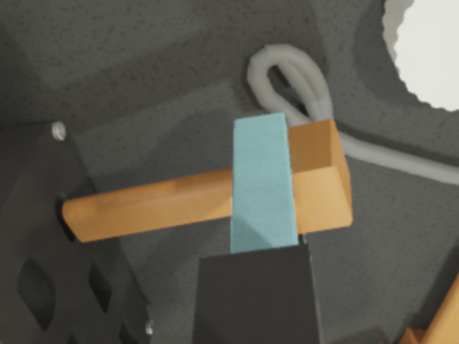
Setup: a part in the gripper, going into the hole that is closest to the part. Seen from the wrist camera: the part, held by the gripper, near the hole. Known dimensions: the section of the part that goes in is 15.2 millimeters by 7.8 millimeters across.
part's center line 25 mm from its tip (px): (150, 207)
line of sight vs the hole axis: 66°
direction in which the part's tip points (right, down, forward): [-0.96, 0.19, 0.23]
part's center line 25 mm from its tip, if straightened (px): (155, 209)
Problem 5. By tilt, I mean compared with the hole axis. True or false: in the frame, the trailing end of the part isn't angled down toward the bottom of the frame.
True
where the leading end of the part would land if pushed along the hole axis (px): (64, 222)
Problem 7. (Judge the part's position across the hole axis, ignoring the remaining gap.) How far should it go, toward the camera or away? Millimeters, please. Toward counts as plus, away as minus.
-1.8 mm
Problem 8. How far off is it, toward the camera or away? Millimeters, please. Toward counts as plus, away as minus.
+1.8 mm
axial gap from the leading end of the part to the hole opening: 0.0038 m
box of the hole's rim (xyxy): [54, 193, 77, 240]
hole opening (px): (66, 217)
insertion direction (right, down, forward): [-0.99, 0.15, 0.06]
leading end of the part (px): (76, 221)
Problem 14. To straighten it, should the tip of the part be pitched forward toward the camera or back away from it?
The tip should be pitched forward toward the camera.
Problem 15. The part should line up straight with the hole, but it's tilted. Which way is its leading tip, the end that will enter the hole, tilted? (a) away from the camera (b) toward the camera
a
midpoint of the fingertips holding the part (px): (270, 170)
